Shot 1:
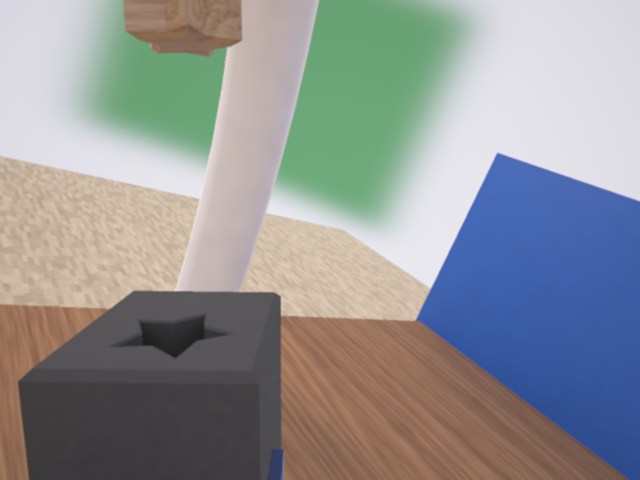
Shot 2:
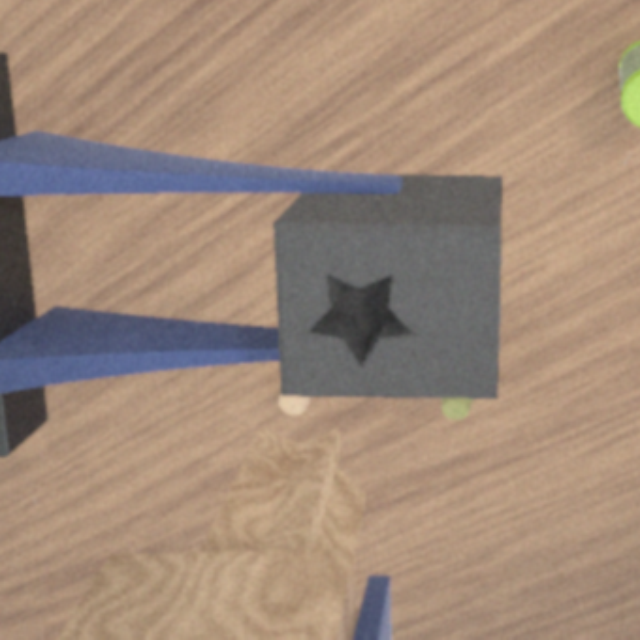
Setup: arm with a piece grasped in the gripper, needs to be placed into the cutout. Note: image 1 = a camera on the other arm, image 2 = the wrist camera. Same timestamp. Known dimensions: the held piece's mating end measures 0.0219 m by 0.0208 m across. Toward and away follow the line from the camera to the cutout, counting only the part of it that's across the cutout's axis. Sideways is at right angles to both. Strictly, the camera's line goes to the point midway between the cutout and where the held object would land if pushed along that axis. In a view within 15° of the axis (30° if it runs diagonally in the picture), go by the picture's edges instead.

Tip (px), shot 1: [185, 46]
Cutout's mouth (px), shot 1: [173, 332]
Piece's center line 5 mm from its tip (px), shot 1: [184, 20]
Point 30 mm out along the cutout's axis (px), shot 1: [167, 199]
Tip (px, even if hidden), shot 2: [303, 473]
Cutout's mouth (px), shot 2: [359, 317]
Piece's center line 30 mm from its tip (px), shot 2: [264, 585]
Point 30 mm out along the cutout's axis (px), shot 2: [335, 371]
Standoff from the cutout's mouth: 60.8 mm
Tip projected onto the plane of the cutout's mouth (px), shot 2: [360, 336]
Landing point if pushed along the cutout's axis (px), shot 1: [195, 332]
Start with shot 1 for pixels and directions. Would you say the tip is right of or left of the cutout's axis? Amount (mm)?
Right, 4.7 mm
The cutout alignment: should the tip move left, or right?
Left
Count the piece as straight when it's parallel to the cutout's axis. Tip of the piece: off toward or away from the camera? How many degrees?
Toward, 2.6°
